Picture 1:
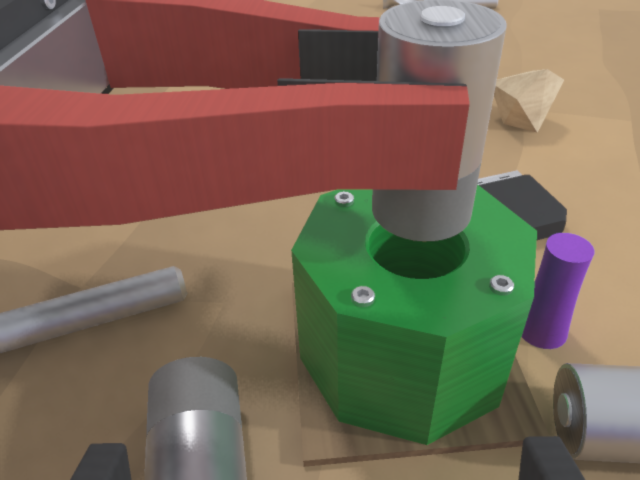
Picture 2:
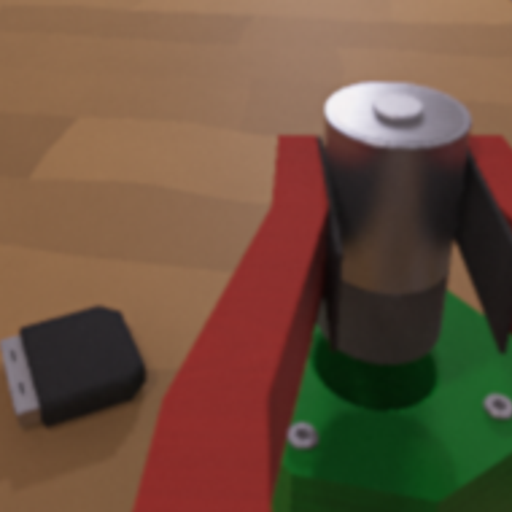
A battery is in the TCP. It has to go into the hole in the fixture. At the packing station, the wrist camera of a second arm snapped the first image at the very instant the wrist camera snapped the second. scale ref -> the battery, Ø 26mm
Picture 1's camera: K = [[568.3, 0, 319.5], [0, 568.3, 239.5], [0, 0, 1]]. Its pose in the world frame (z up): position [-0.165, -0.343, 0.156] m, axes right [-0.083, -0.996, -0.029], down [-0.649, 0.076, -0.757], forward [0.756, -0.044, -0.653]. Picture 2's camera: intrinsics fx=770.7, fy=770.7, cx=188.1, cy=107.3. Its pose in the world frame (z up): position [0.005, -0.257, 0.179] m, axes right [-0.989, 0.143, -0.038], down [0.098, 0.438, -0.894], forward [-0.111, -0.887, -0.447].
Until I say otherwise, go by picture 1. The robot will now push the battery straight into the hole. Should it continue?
Yes. It's lined up and straight, so guide it straight in.

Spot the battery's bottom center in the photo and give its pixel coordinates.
(421, 210)

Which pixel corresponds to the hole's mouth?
(416, 242)

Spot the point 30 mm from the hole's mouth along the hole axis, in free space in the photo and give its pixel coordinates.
(426, 149)

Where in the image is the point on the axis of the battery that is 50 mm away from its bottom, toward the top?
(442, 19)

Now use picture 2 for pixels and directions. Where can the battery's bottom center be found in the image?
(377, 319)

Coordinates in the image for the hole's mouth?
(374, 359)

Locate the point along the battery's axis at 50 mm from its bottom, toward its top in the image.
(397, 111)

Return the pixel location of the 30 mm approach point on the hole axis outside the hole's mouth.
(385, 249)

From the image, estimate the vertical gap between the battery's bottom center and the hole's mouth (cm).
1.1 cm

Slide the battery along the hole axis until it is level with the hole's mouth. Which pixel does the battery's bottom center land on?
(373, 359)

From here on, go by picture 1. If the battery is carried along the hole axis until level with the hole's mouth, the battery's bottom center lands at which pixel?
(417, 242)
